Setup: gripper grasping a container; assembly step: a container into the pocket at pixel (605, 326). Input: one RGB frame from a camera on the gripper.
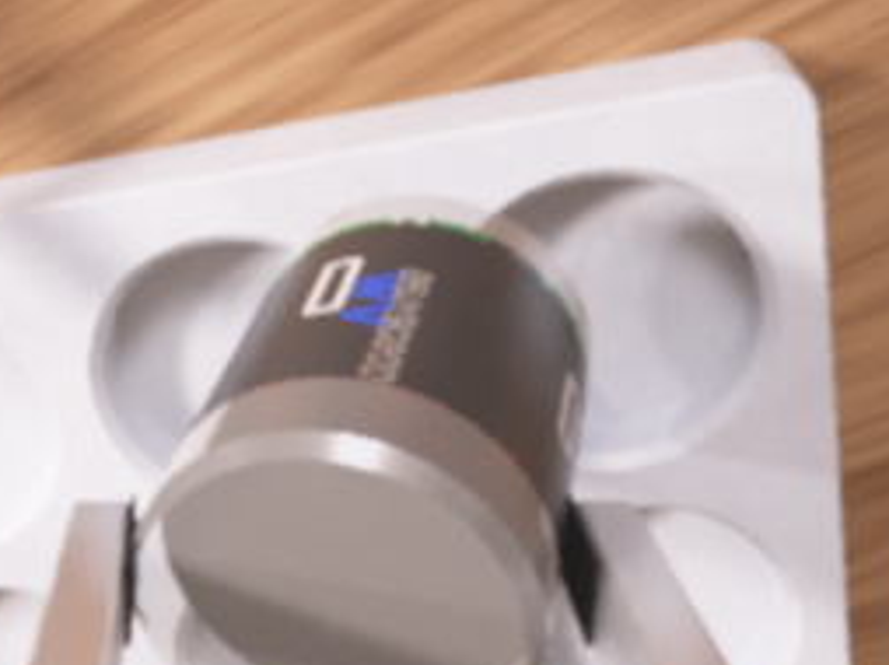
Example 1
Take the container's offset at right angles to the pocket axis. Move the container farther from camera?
Yes
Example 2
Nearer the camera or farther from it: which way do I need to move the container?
Farther from it.
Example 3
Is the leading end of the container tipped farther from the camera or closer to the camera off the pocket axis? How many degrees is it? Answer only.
2.7° closer
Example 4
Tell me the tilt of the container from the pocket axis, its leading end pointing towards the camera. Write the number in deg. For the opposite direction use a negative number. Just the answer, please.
2.7
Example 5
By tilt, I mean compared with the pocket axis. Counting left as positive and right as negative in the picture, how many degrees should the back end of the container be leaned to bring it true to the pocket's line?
-9.0°
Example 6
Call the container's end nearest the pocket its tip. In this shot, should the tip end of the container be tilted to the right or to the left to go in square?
It should be tilted to the left.
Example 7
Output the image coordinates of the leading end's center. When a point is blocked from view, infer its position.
(426, 339)
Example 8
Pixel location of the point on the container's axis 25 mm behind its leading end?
(393, 433)
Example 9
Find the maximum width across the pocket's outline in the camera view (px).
316
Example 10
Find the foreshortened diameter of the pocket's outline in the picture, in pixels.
276
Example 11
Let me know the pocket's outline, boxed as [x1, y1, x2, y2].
[451, 181, 764, 459]
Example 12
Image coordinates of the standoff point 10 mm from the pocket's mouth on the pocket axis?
(611, 355)
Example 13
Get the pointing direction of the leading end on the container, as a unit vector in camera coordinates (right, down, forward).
[0.27, -0.51, 0.81]
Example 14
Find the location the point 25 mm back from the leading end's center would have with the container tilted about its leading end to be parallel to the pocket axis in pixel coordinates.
(423, 424)
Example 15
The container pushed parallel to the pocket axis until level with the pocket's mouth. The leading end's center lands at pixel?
(428, 277)
